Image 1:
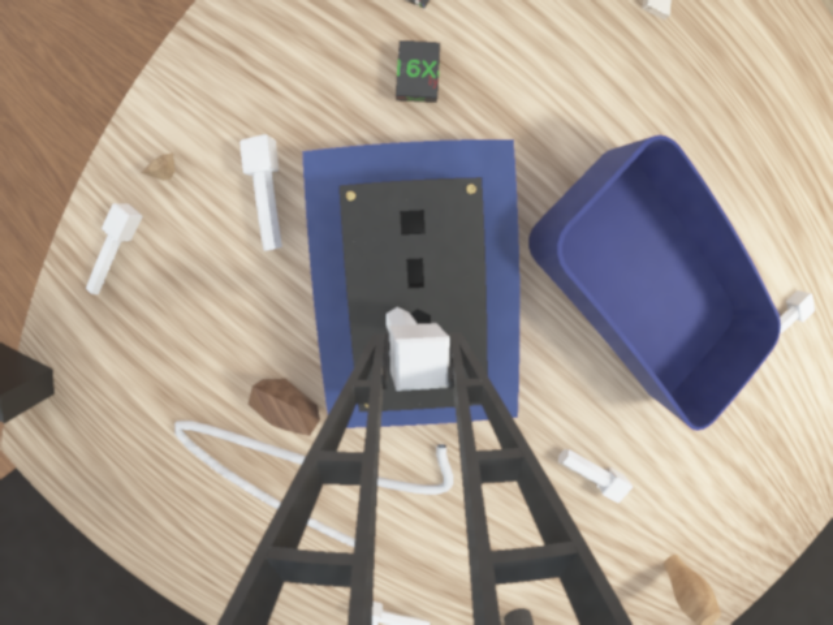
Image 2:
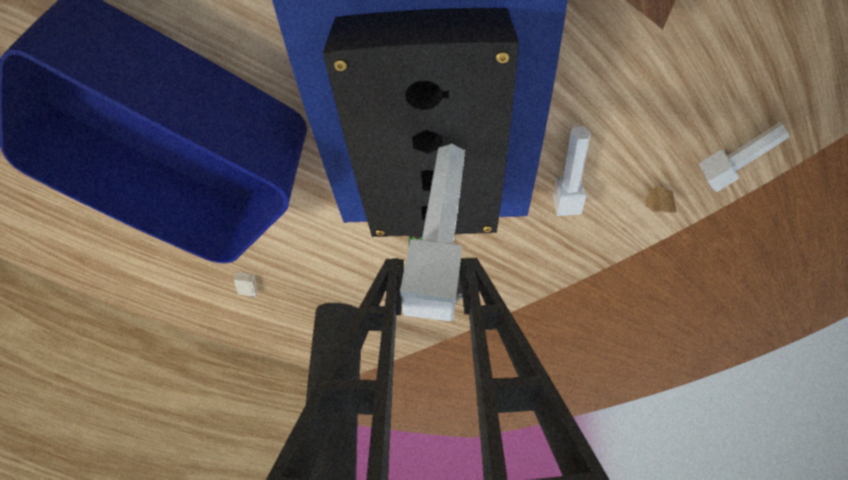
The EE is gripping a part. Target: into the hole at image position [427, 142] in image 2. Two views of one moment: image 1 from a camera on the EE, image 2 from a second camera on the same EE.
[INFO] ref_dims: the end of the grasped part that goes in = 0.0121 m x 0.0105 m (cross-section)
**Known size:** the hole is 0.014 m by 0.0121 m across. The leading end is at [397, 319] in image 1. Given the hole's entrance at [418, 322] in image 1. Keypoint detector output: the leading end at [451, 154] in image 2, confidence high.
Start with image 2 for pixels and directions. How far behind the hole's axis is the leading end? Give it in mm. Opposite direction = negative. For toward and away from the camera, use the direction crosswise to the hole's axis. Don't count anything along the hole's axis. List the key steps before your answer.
Image 2: leading end at [451, 154], hole at [427, 142]
Image 1: leading end at [397, 319], hole at [418, 322]
Let g be the gap along the axis, d the offset away from image 2's camera, and s the offset to the right in image 2
s ≈ 9.5 mm
In image 2 it looks 5.1 mm out along the axis: 0.69 g + 0.72 d - 0.03 s = 5.1
In image 1 it looks -2.2 mm out along the axis: 0.24 g - 0.97 d - 0.03 s = -2.2
Solving: g = 4.6 mm, d = 3.1 mm
So: +3.1
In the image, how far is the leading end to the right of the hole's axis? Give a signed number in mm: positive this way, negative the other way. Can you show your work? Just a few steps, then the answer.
Leading end at [451, 154], hole at [427, 142]
Gap along the axis ≈ 4.5 mm
Pushed straight in, it lands at [450, 146]
Its miss has a component of 23.4 px to the right
Scale that way ≈ 2.46 px/mm
Offset = 23.4 / 2.46 = 9.5 mm
So: +9.5
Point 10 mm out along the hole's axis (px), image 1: [418, 328]
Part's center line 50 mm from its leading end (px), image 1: [414, 349]
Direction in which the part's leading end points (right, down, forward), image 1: [-0.16, -0.19, 0.97]
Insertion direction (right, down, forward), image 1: [-0.01, -0.21, 0.98]
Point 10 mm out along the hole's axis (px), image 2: [427, 159]
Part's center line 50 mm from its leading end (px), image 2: [434, 261]
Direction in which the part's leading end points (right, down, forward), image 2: [0.14, -0.83, 0.54]
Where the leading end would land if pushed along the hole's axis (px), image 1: [398, 317]
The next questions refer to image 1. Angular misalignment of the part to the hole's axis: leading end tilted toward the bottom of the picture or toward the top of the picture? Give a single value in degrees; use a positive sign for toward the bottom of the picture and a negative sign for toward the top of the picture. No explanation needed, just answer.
+1
